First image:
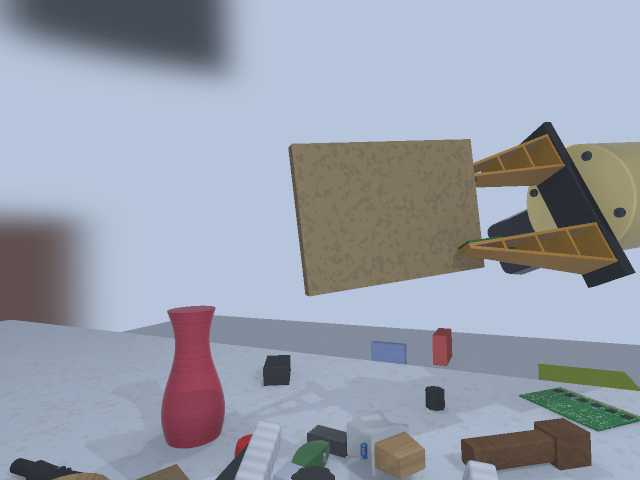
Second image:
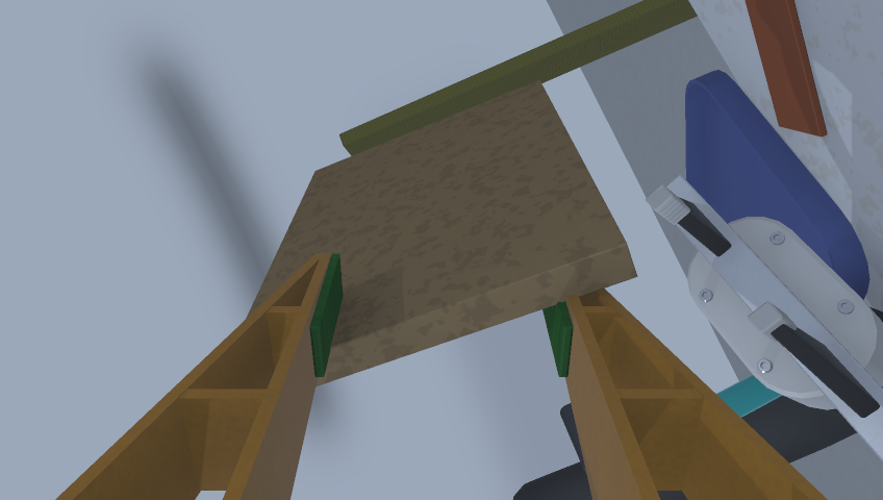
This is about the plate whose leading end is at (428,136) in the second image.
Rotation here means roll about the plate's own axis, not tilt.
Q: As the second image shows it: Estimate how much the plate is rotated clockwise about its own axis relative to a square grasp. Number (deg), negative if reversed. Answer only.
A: -23
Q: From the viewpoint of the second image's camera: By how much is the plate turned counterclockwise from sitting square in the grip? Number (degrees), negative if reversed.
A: 23
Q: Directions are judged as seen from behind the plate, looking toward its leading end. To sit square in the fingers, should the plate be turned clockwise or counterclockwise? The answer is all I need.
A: clockwise
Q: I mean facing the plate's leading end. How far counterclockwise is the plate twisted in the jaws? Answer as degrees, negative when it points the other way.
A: -23
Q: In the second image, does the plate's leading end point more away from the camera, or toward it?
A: away
